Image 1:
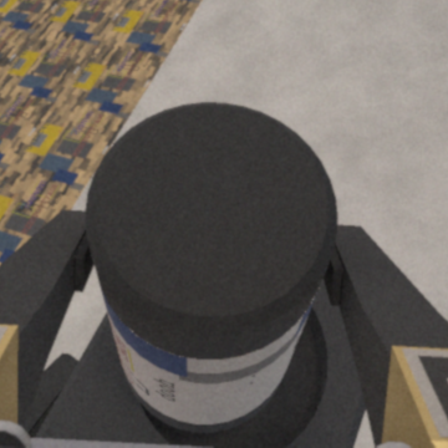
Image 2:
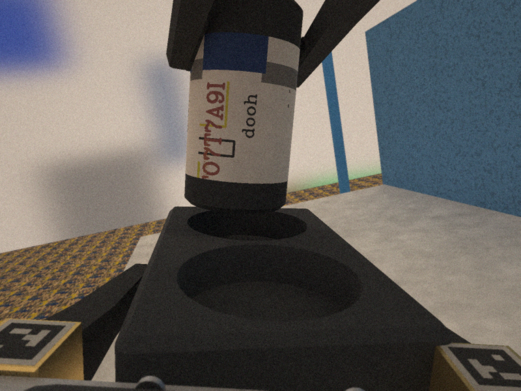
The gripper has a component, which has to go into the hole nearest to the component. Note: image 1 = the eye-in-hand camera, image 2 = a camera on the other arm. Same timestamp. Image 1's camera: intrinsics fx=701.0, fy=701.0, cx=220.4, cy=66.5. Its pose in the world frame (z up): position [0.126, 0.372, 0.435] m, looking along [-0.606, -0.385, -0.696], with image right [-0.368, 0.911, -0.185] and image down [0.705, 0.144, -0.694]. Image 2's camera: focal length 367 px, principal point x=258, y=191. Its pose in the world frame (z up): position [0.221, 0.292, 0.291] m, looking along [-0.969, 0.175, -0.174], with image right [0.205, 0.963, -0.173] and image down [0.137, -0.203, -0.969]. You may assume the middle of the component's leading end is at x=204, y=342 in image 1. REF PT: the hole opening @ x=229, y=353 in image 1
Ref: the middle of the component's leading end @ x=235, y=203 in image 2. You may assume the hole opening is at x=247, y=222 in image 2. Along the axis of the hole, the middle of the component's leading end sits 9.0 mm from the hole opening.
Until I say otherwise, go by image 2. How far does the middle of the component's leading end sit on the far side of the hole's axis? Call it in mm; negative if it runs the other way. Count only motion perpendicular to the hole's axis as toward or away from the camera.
-3.1

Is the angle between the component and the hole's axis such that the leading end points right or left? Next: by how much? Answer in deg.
left, 2°

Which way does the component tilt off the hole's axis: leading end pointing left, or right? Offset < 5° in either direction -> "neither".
neither

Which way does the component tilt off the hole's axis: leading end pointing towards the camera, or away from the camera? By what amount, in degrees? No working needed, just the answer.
towards, 1°

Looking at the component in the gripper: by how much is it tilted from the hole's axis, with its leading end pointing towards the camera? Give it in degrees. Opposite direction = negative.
1
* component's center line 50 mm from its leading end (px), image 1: x=208, y=267
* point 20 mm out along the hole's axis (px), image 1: x=230, y=329
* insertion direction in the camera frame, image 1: [0.00, 0.61, 0.79]
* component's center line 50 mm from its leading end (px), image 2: x=243, y=82
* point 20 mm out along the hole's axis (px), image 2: x=249, y=177
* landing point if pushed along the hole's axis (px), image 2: x=234, y=223
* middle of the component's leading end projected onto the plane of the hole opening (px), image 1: x=205, y=352

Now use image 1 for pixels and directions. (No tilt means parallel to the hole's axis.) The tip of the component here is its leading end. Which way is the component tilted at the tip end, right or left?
Left
